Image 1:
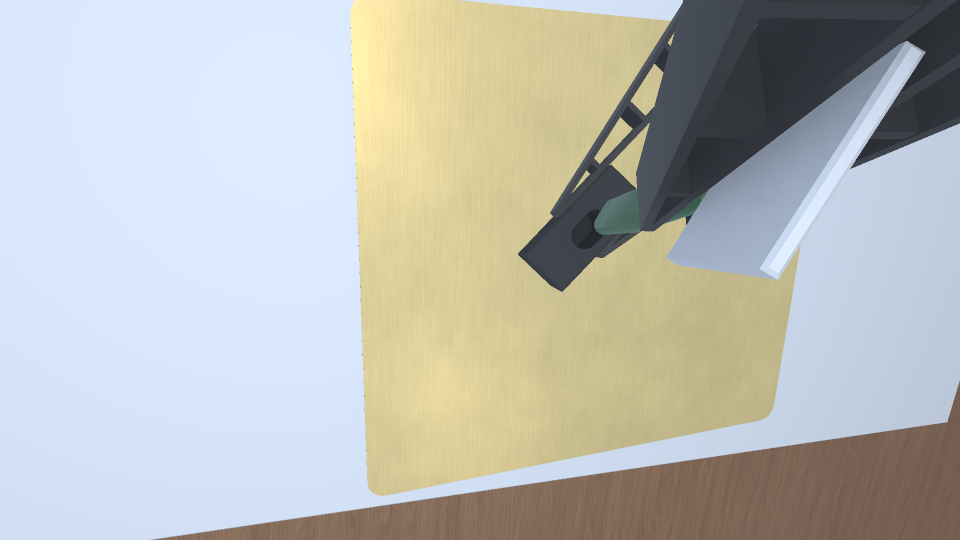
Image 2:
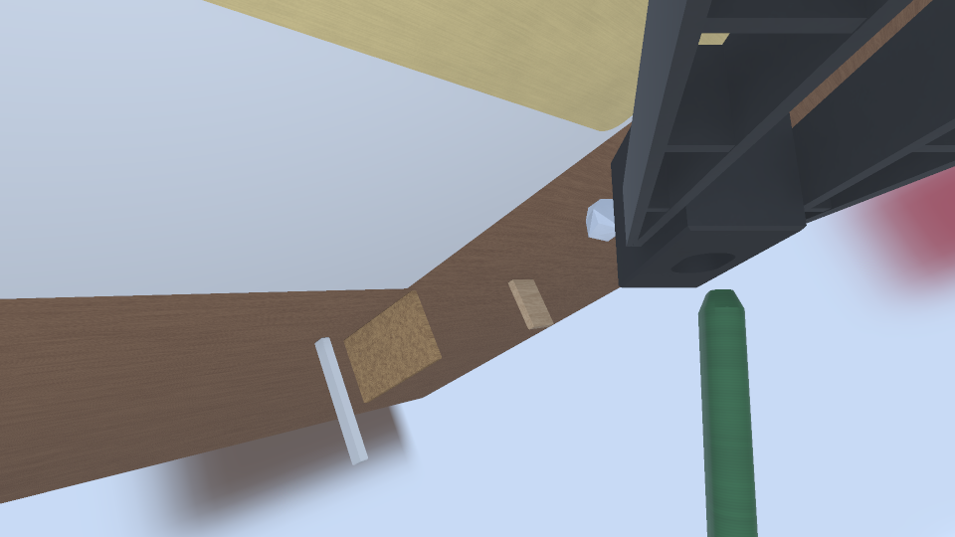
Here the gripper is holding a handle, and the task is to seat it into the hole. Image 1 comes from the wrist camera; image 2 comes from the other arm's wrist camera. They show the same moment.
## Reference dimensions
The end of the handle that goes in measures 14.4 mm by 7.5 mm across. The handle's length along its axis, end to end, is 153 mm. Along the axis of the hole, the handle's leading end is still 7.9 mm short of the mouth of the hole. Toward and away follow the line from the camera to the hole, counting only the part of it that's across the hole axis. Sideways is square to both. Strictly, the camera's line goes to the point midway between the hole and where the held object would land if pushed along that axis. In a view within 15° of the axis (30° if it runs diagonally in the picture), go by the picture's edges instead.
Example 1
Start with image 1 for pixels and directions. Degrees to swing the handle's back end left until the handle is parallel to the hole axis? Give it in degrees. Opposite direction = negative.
-3
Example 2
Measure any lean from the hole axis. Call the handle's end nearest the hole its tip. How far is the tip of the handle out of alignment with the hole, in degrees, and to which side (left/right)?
3 degrees, right
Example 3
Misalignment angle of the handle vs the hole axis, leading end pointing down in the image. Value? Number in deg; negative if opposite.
0
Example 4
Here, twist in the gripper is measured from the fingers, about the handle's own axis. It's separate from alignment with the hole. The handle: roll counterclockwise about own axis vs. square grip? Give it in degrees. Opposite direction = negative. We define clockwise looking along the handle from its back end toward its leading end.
-31
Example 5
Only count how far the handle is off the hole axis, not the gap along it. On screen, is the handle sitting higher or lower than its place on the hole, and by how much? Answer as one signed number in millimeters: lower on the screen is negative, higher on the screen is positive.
+5 mm
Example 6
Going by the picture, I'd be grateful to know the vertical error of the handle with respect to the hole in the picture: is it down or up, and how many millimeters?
Up, 5 mm
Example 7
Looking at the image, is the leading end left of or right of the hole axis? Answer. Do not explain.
right
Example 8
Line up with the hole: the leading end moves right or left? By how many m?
left, 0.005 m
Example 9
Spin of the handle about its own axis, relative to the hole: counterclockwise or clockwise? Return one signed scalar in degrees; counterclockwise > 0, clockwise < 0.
12
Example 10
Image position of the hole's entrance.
[590, 229]
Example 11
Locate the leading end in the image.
[607, 217]
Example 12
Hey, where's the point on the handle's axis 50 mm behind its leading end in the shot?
[636, 210]
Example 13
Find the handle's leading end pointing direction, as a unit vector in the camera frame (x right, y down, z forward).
[0.05, -0.05, 1.00]
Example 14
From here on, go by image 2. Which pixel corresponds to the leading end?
[719, 292]
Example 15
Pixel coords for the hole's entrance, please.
[701, 263]
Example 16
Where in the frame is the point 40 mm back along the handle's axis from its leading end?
[729, 497]
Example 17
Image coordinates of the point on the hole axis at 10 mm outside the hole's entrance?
[706, 308]
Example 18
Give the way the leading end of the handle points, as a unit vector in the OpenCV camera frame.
[0.04, -0.98, 0.20]
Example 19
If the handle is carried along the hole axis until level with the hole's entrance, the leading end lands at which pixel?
[715, 255]
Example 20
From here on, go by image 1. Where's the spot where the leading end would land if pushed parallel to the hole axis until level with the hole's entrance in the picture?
[602, 218]
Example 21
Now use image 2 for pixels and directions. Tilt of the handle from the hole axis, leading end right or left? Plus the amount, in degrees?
right, 3°
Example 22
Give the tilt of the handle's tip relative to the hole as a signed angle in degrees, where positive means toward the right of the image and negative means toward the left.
+3°
